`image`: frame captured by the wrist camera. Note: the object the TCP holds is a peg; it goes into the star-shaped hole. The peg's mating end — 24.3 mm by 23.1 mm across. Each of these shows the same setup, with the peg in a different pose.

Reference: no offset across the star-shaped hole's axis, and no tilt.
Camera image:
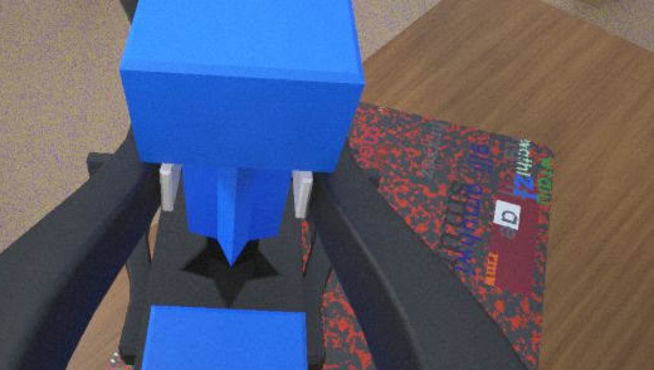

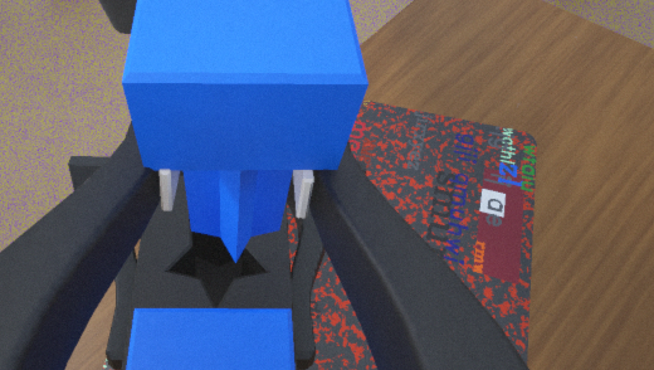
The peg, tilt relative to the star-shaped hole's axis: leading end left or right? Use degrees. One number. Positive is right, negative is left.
1
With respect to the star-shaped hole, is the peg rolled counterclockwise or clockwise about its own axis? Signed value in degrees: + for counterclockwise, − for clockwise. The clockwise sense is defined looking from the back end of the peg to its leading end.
1
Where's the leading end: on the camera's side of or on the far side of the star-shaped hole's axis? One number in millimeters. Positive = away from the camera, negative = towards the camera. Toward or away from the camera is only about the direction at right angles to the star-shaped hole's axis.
1
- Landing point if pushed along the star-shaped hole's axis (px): (233, 250)

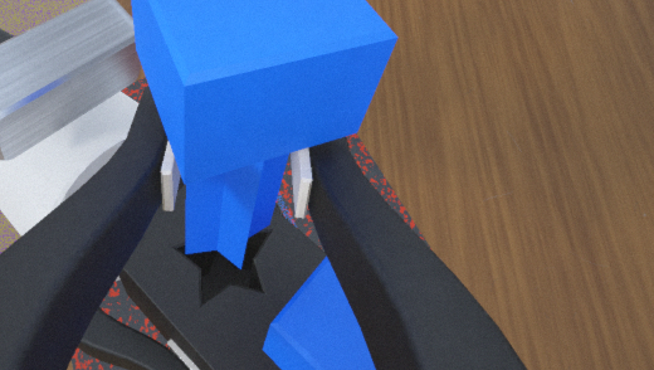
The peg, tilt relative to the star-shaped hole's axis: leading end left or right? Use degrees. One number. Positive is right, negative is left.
-3
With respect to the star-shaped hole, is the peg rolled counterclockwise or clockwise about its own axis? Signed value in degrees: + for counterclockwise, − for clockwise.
-25
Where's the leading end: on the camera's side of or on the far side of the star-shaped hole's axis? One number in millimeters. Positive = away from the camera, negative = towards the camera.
-2
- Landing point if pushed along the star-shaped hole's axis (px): (222, 260)

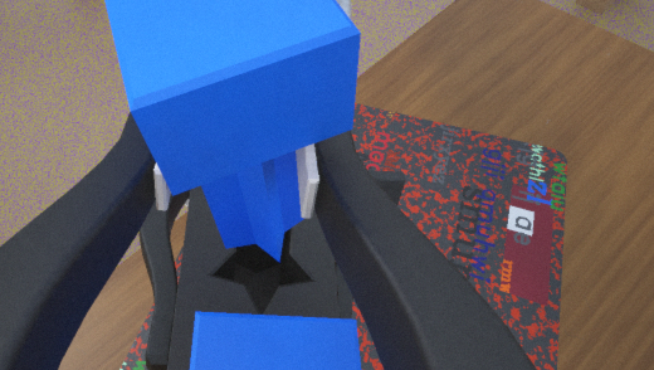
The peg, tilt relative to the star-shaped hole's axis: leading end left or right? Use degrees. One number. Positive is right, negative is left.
9
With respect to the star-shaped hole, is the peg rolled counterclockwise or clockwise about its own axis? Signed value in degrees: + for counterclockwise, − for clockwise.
21
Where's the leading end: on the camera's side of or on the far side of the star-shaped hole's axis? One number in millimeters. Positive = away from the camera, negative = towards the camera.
2
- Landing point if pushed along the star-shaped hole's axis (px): (258, 251)

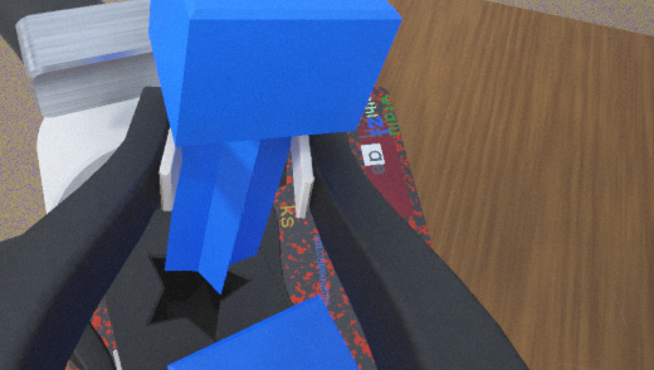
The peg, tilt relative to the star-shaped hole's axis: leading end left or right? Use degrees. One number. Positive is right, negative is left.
-5
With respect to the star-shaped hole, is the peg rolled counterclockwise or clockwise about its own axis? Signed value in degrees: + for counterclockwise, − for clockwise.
-9
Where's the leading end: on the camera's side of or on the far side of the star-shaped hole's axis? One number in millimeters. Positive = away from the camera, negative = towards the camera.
0
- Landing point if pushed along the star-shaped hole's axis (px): (206, 284)
